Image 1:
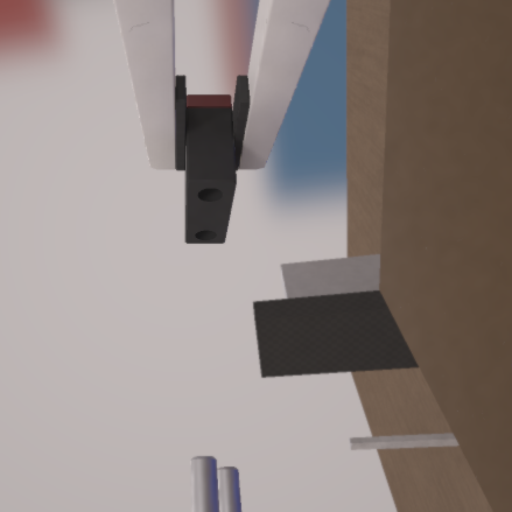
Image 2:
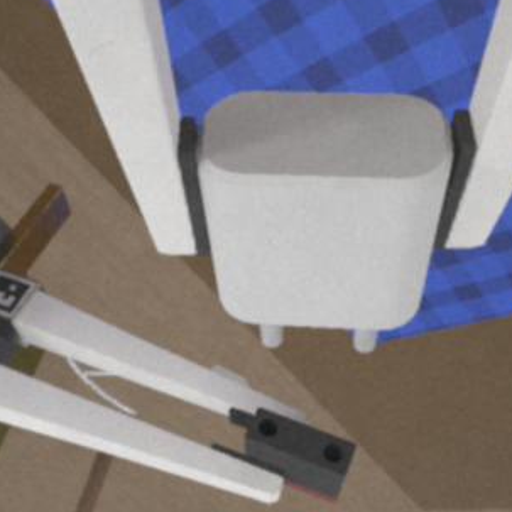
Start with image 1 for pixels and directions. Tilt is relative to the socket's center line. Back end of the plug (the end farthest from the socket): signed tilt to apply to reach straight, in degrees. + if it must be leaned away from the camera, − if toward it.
5°
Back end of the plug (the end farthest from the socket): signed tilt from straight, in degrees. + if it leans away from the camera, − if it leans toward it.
-5°
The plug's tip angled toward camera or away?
away
